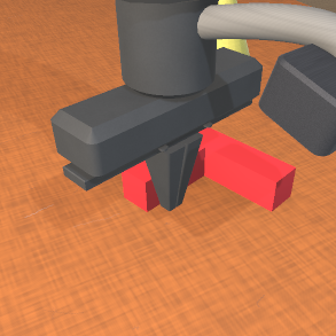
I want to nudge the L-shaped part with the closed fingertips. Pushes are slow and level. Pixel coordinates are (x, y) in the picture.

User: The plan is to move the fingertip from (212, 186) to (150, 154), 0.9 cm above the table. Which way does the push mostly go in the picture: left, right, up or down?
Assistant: left

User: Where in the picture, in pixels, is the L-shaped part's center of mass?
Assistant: (206, 168)

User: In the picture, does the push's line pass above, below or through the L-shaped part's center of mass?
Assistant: Below it

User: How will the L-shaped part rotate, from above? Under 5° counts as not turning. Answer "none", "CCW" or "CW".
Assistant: CW
